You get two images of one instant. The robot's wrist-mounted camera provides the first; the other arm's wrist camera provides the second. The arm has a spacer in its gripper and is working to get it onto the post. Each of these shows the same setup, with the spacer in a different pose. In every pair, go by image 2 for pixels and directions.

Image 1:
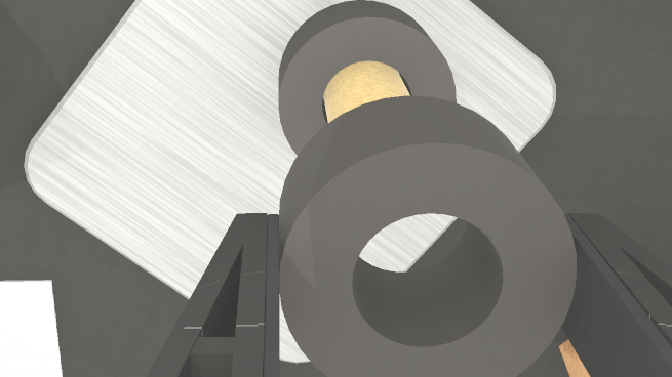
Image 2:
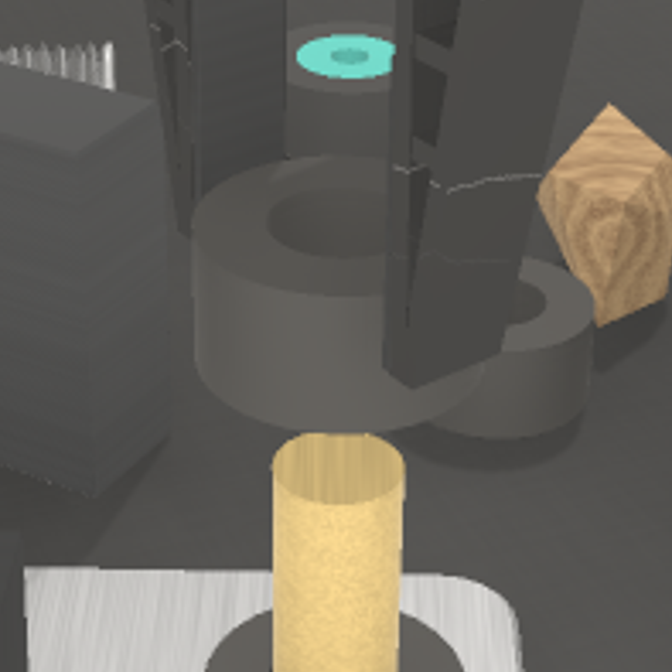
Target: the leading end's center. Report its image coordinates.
(339, 355)

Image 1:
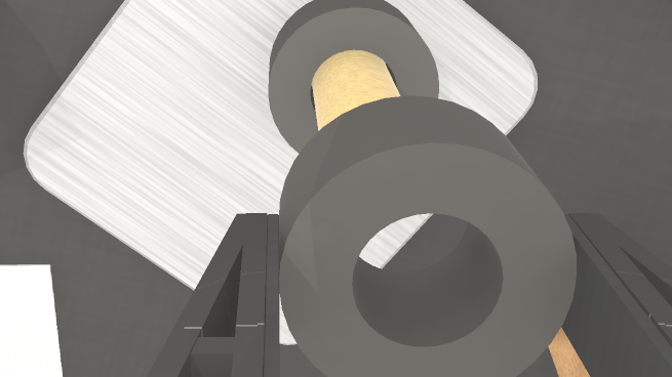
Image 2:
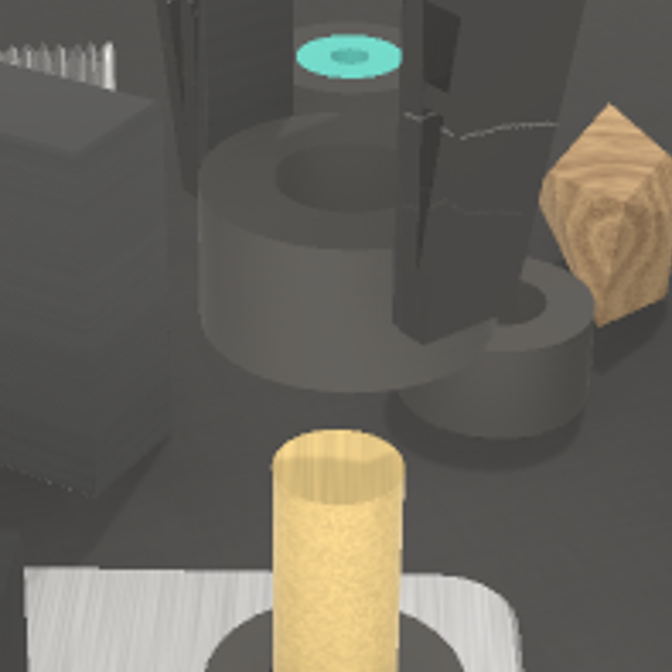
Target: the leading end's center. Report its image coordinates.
(348, 315)
